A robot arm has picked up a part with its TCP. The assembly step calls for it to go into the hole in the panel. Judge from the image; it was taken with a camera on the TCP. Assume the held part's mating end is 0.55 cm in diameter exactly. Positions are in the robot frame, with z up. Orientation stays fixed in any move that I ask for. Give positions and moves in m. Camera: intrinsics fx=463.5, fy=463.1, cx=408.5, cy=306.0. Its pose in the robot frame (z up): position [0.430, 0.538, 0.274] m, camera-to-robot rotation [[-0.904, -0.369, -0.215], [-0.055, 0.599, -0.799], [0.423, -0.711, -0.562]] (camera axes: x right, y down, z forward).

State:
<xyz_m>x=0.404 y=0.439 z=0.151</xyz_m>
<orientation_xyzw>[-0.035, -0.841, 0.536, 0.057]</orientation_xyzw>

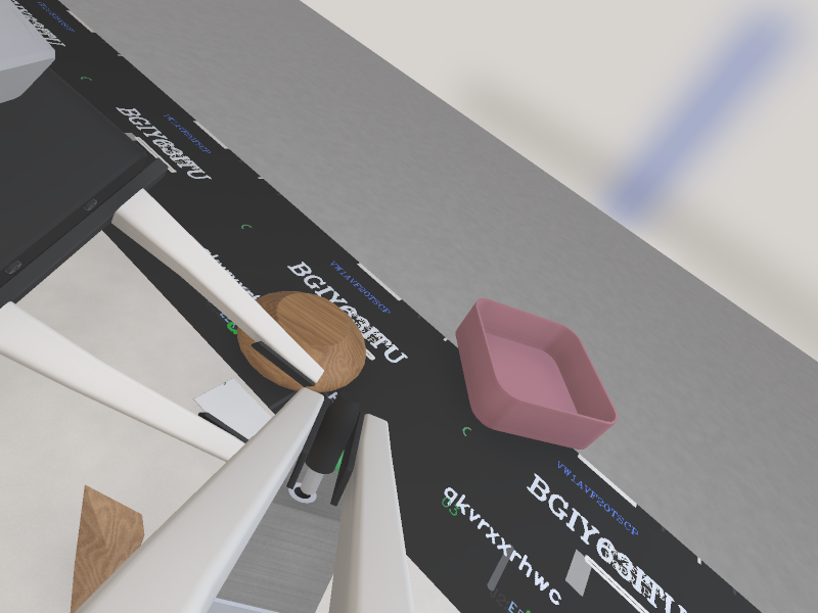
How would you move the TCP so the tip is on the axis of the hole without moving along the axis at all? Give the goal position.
x=0.405 y=0.437 z=0.150

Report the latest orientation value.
[-0.035, -0.841, 0.536, 0.057]
